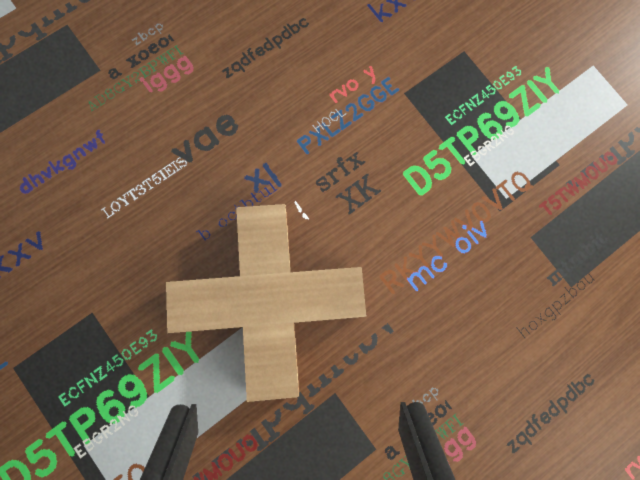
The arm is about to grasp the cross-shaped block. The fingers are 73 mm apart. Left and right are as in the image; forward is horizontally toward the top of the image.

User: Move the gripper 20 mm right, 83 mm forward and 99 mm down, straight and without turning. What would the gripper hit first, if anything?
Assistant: The cross-shaped block
